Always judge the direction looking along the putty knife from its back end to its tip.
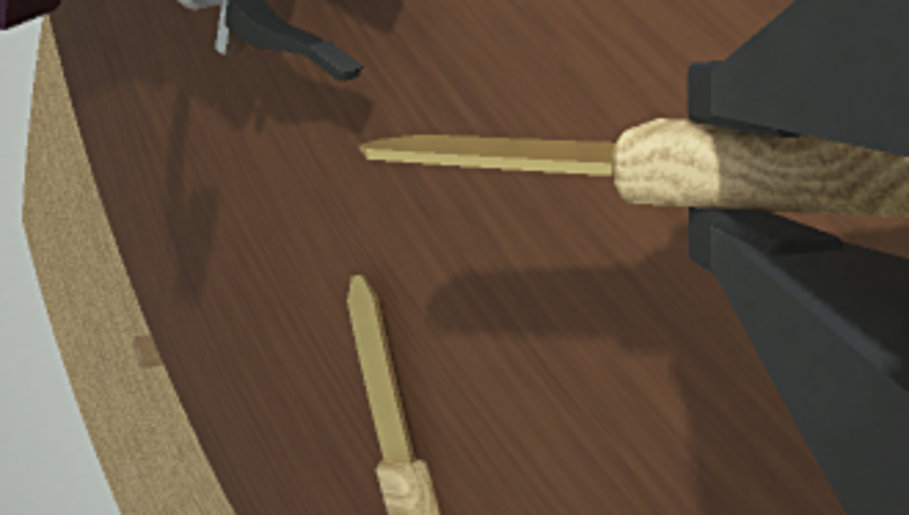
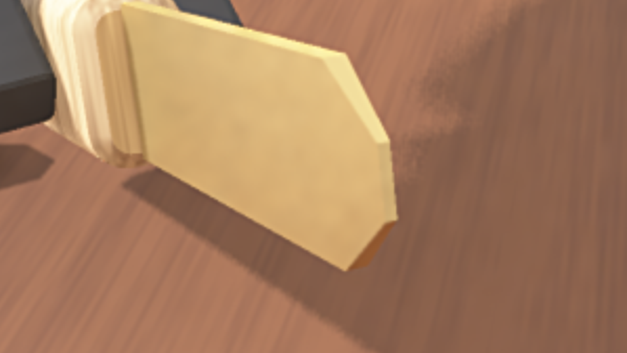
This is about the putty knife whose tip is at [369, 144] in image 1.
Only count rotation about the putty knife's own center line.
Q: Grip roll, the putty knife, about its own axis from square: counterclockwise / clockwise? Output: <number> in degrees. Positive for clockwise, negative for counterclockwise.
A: -7
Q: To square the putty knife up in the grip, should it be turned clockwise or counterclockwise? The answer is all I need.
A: Clockwise
